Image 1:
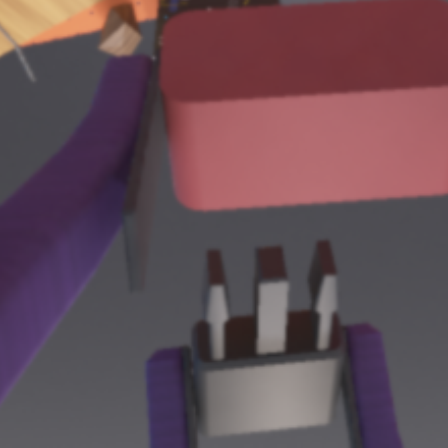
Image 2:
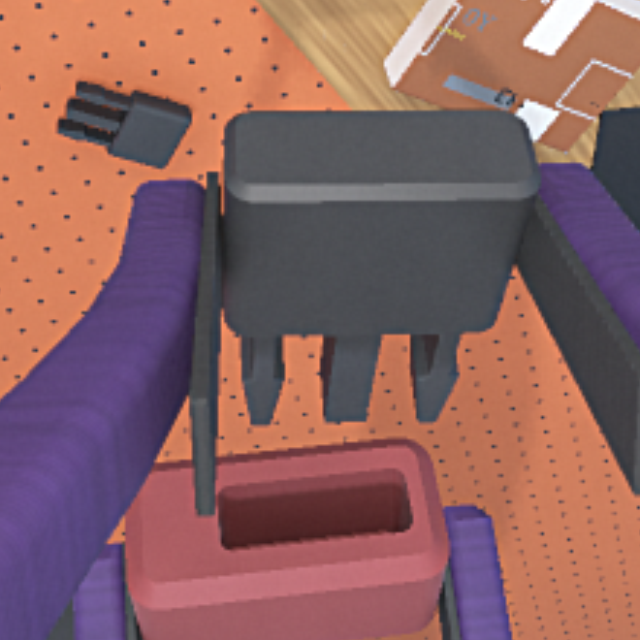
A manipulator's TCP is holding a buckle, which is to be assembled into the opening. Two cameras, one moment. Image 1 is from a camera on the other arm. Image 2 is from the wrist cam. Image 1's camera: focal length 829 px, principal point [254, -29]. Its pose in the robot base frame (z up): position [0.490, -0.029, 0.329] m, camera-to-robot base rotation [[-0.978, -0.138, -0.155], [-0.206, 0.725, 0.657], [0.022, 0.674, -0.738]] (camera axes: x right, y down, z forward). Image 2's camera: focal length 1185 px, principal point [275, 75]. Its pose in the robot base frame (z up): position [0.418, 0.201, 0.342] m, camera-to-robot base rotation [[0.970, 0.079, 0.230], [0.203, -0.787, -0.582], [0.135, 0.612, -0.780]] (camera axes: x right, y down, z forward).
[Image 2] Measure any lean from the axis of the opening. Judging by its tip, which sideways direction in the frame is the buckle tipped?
Left
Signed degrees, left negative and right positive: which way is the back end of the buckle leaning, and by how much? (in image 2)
+3°
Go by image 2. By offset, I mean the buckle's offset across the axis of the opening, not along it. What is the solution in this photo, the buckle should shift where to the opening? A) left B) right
A
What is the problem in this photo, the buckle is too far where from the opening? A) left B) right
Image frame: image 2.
B
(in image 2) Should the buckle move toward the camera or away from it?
toward
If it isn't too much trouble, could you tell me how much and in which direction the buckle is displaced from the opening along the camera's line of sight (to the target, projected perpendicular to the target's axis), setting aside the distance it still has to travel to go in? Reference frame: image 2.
2.6 mm away from the camera
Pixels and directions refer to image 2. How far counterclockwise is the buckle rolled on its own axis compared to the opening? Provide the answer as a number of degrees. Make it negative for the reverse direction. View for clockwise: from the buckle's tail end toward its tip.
-4
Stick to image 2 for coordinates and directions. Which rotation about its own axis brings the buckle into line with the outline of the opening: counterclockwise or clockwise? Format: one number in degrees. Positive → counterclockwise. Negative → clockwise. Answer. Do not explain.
4
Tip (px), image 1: [271, 262]
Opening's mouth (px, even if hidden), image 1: [289, 163]
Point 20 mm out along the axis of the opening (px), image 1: [291, 251]
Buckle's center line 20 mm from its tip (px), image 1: [268, 334]
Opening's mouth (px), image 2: [314, 508]
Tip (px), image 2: [341, 395]
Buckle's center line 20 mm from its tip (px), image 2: [357, 298]
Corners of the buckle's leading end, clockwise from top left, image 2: [248, 368], [429, 365], [437, 422], [250, 426]
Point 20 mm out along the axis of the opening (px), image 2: [315, 436]
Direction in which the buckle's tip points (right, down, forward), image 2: [-0.04, 0.68, 0.73]
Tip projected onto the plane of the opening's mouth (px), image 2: [337, 490]
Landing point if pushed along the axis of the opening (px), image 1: [266, 154]
